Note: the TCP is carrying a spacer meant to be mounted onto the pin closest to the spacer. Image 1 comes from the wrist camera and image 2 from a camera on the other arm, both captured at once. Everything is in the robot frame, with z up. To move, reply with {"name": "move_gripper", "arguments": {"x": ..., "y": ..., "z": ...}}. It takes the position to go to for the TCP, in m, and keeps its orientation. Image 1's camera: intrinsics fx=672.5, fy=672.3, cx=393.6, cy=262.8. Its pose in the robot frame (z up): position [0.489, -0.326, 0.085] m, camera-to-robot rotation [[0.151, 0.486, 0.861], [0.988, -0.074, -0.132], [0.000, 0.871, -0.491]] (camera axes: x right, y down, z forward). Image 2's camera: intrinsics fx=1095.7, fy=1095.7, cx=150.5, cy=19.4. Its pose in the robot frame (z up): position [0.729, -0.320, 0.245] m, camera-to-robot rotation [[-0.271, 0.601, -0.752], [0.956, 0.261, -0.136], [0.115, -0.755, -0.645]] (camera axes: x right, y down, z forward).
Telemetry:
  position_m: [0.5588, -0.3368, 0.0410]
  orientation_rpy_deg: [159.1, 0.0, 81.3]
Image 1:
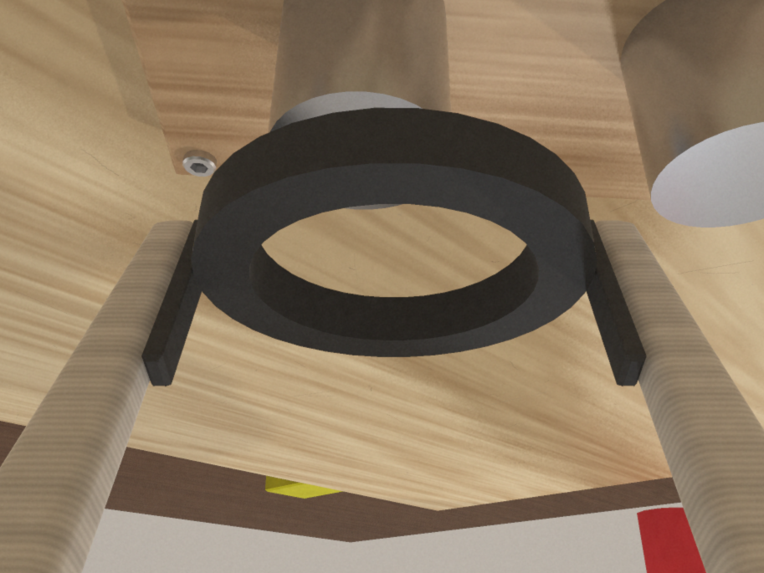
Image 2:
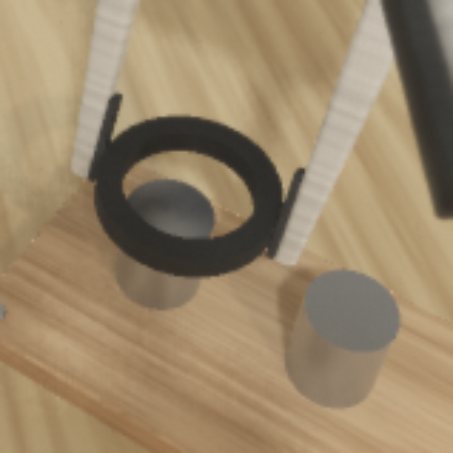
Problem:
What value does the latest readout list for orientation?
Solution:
[159.1, 0.0, 81.3]
